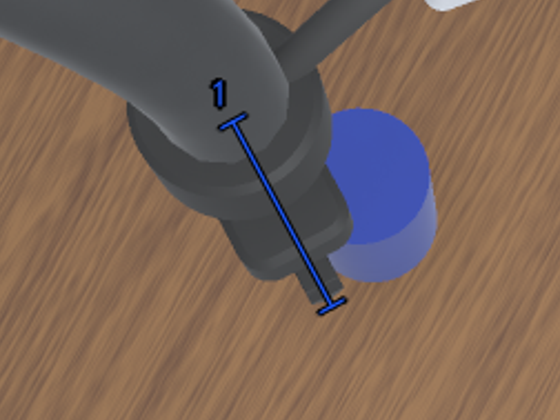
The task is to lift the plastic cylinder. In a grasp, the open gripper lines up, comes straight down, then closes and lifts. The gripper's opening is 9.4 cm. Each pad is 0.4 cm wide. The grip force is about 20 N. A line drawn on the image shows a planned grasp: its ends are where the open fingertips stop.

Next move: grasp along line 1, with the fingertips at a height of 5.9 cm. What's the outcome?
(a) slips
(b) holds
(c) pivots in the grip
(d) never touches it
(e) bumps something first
d
